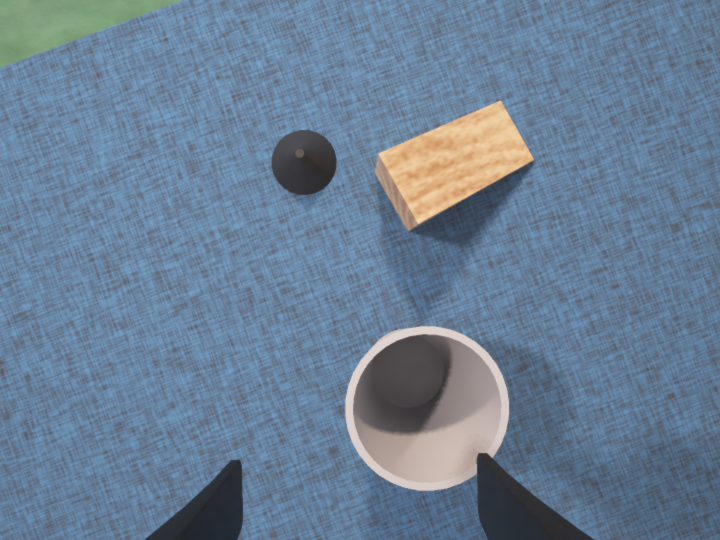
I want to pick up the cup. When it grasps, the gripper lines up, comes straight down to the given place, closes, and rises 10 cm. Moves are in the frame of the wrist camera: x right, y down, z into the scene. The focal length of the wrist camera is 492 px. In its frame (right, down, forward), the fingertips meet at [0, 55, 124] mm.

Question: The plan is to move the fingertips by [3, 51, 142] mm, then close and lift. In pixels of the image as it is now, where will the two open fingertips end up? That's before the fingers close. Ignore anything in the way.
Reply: [310, 468] and [419, 465]

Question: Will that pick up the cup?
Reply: No.

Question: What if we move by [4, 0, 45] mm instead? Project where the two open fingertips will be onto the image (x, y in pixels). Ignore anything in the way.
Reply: [285, 432] and [458, 428]

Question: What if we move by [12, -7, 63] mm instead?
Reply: [315, 398] and [470, 394]
